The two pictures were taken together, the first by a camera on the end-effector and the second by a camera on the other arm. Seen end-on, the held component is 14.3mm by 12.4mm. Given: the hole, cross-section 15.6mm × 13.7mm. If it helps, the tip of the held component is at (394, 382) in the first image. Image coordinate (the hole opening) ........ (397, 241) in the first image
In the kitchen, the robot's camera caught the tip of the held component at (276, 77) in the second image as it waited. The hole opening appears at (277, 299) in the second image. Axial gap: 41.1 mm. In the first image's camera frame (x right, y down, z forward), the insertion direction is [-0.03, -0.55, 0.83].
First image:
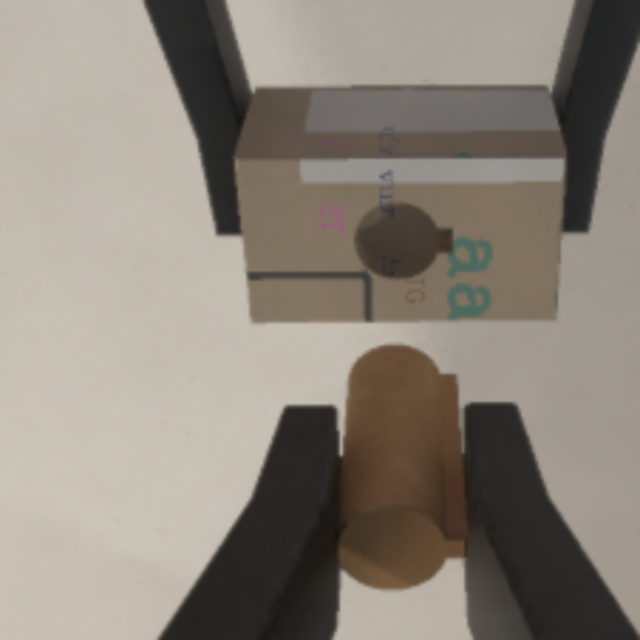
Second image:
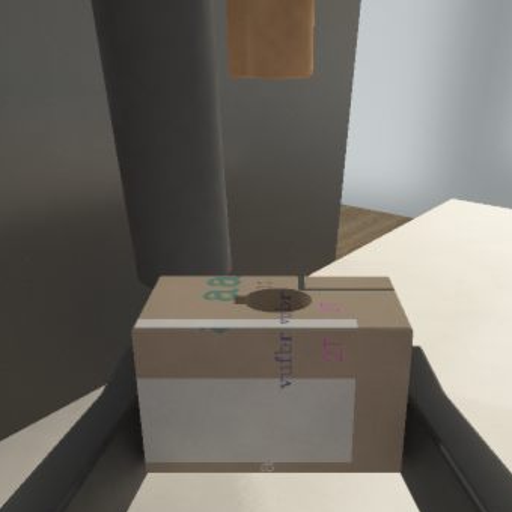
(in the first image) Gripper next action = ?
It's lined up and straight, so slide it straight in.

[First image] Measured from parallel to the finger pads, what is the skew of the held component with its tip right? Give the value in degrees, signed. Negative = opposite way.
0
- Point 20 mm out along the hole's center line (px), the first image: (396, 303)
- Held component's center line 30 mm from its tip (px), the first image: (392, 531)
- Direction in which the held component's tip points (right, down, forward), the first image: [-0.03, -0.55, 0.83]
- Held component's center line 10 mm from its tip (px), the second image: (276, 12)
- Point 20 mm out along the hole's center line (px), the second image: (277, 199)
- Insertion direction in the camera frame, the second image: [0.00, 0.91, 0.42]
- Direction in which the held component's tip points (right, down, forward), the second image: [0.00, 0.91, 0.42]
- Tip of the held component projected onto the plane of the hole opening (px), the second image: (277, 299)
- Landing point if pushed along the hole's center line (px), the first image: (397, 241)
